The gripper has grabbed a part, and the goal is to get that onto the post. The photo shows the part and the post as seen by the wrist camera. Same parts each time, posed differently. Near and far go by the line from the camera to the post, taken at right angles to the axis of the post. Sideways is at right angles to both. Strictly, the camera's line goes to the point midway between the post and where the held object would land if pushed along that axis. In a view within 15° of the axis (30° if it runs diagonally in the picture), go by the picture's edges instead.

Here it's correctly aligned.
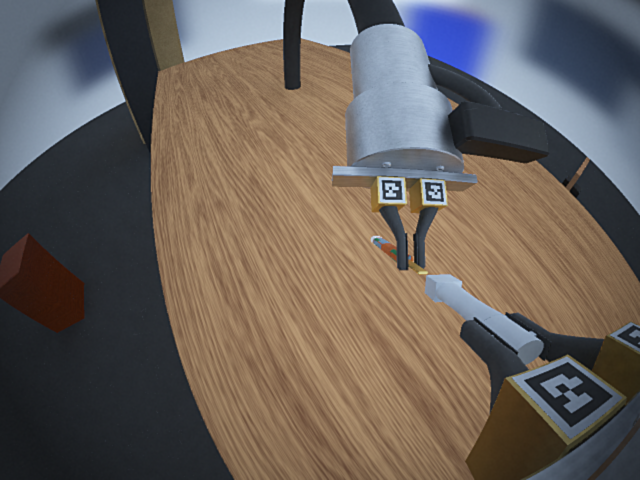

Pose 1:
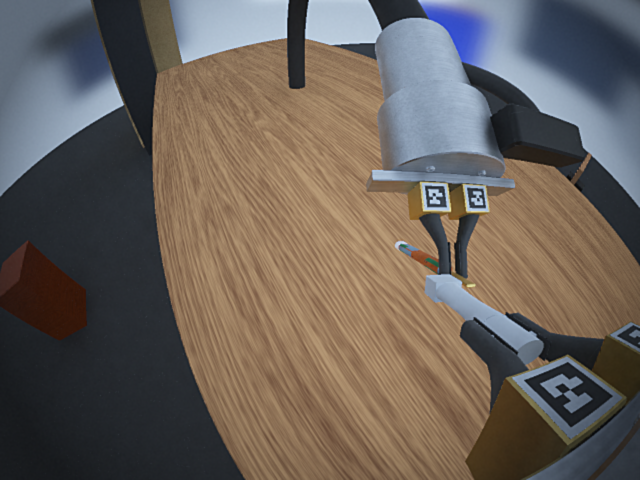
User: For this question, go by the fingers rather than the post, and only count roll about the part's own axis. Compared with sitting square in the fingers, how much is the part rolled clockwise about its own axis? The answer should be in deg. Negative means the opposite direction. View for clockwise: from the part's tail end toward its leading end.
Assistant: 0.0
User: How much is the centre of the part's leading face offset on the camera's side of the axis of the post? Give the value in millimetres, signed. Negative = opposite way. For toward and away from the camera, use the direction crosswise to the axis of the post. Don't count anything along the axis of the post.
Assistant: +19.9
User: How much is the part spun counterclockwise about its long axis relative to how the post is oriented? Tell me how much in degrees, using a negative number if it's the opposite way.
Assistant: -1.1
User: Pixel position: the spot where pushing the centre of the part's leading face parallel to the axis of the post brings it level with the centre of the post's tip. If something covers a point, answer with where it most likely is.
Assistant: [435, 282]

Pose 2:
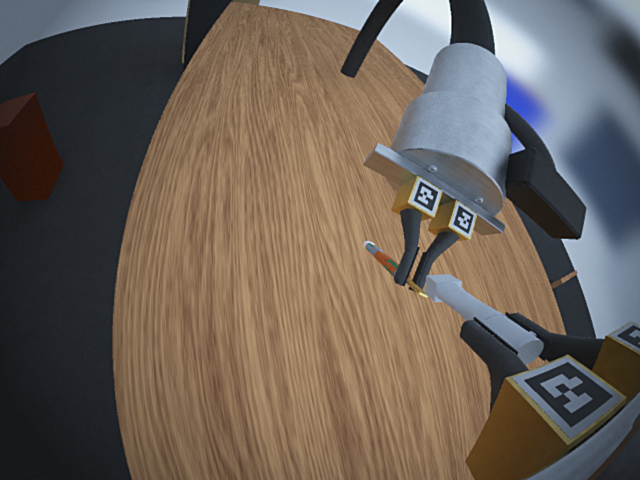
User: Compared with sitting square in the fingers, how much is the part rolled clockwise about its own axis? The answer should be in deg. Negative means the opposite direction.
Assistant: 0.0
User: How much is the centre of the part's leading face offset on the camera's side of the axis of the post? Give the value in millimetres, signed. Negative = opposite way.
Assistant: -1.9
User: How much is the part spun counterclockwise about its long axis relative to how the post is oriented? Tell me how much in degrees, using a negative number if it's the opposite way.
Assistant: +25.9
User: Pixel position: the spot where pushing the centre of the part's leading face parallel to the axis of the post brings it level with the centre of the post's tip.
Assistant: [437, 283]

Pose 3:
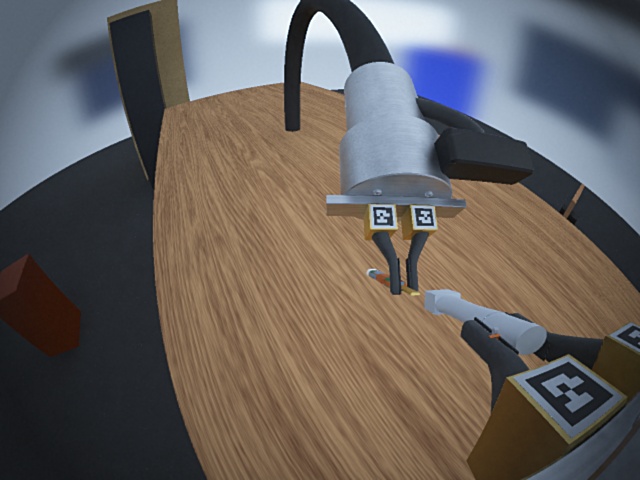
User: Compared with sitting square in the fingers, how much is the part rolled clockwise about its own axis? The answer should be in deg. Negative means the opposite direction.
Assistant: 0.0
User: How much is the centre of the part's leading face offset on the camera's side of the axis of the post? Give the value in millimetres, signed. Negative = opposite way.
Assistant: -3.1
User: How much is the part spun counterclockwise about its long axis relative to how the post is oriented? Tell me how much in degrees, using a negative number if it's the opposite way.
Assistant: 0.0
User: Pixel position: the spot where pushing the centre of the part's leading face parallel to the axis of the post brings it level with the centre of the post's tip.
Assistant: [422, 292]

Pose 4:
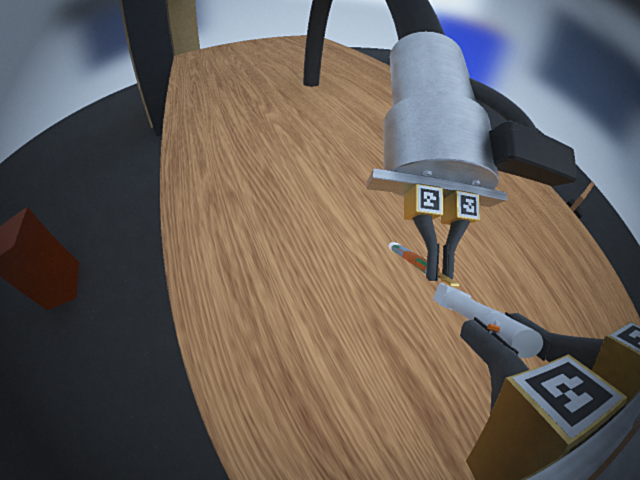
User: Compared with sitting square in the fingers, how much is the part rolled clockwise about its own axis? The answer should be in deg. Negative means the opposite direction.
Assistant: +21.6
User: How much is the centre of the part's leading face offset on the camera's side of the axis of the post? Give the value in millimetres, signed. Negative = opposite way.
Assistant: +9.9
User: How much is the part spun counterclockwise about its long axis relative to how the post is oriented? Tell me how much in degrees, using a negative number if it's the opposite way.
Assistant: -16.1
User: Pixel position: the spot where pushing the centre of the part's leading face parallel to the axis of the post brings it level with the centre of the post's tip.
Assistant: [436, 286]

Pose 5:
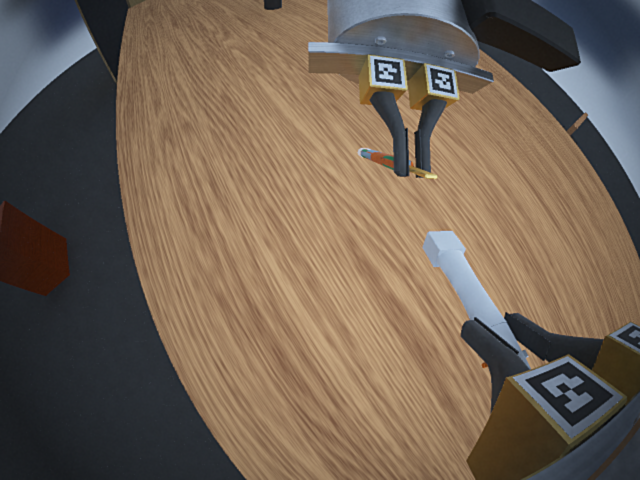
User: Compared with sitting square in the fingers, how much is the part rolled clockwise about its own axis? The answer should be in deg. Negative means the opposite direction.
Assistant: +1.8
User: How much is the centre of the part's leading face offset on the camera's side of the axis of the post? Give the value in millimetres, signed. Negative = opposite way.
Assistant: -17.2
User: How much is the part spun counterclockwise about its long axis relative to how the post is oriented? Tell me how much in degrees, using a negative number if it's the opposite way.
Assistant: 0.0
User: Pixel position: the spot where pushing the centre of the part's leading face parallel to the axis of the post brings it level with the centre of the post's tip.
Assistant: [435, 237]

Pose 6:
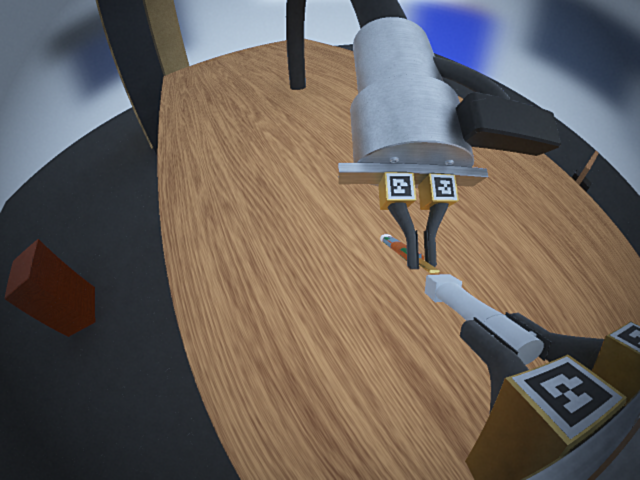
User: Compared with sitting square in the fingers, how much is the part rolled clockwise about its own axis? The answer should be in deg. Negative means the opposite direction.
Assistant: 0.0
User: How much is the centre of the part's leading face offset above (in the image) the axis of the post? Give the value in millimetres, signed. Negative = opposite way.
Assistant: -2.4
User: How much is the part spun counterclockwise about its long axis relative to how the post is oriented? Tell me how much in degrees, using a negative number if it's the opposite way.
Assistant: -1.4
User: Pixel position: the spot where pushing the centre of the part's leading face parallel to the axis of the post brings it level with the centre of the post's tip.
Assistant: [428, 276]
